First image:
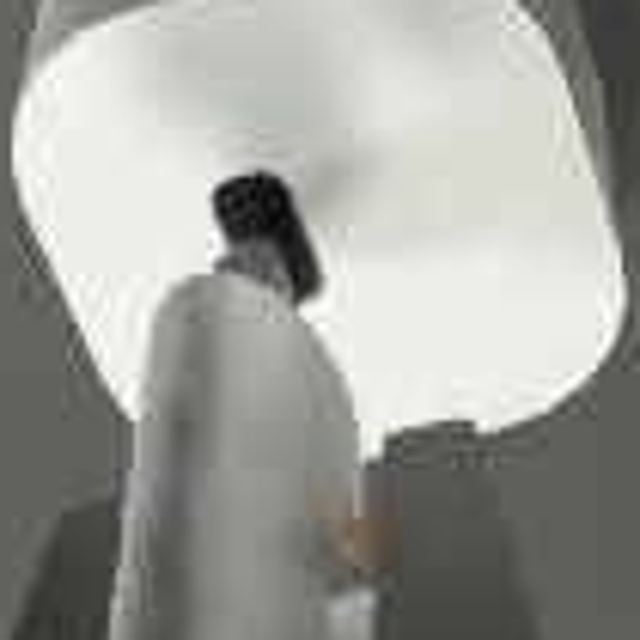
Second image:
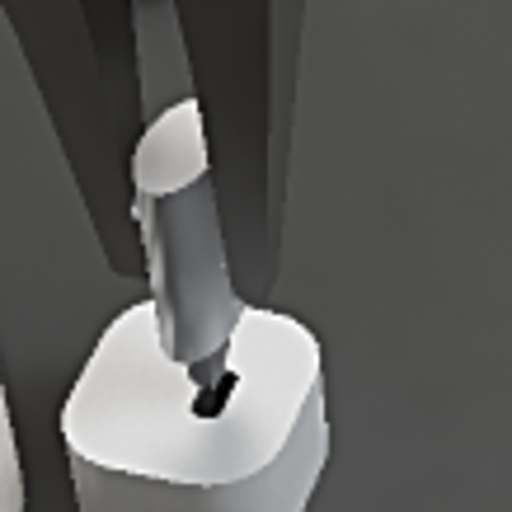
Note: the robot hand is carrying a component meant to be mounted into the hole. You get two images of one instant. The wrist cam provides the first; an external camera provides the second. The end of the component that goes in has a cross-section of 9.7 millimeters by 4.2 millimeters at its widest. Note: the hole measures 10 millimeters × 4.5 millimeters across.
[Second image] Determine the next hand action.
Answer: It's lined up and straight, so push it straight in.
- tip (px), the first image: [265, 272]
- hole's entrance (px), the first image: [267, 241]
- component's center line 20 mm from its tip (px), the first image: [251, 476]
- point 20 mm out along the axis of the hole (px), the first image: [253, 439]
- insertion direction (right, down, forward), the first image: [0.00, -0.55, 0.84]
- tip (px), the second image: [212, 378]
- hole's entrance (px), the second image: [214, 393]
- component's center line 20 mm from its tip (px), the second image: [199, 287]
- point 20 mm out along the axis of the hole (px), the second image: [201, 302]
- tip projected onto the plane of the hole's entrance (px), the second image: [214, 393]
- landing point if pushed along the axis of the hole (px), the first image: [267, 241]
